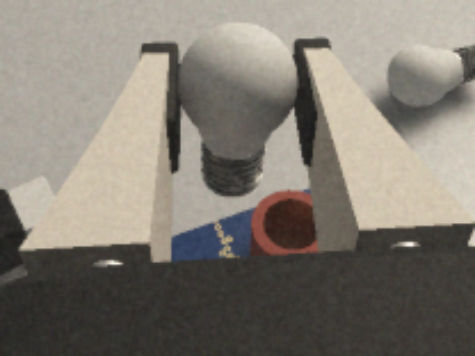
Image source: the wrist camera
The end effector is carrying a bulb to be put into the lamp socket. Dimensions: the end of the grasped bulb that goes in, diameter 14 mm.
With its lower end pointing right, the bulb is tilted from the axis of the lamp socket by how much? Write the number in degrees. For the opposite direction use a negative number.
-2

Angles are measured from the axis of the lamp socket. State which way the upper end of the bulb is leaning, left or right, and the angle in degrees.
Right, 2 degrees

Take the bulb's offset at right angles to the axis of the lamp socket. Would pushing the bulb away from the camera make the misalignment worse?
No

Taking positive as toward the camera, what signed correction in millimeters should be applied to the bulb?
-5.1 mm
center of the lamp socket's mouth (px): (292,223)
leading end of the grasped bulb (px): (231,173)
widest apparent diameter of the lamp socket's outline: 59 px
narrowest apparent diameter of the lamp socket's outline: 50 px
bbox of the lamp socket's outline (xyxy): [262, 199, 321, 250]
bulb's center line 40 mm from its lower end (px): (241,39)
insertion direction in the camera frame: [-0.05, 0.77, 0.63]
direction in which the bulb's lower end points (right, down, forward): [-0.09, 0.76, 0.65]
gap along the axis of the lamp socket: 25.1 mm
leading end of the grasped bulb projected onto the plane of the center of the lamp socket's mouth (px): (230,236)
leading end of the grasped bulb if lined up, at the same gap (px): (300,160)
